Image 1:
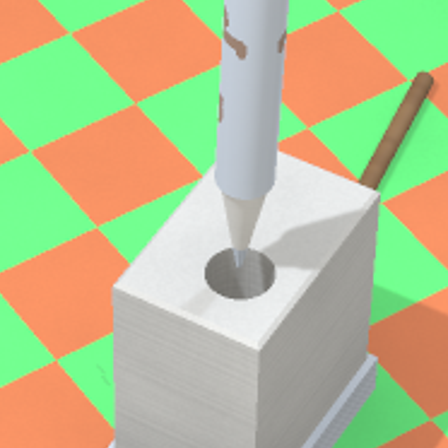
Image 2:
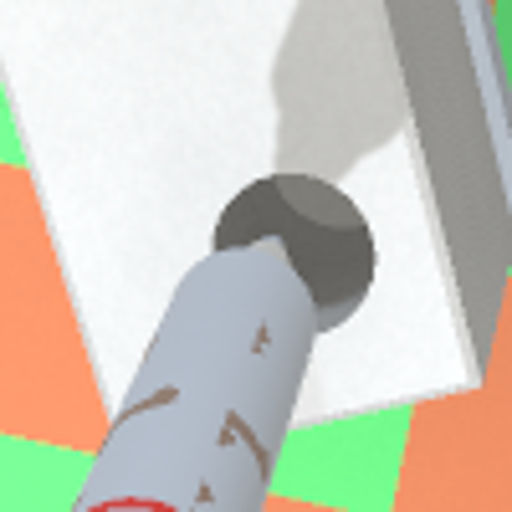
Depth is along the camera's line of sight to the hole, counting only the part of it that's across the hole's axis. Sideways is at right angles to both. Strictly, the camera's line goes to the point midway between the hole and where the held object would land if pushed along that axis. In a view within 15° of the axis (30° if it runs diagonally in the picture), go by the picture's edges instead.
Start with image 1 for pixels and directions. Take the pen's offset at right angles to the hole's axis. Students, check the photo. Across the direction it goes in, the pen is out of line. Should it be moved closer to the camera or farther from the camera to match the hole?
Closer
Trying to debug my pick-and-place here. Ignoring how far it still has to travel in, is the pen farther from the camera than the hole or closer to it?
Farther
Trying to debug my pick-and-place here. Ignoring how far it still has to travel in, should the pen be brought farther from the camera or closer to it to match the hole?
Closer
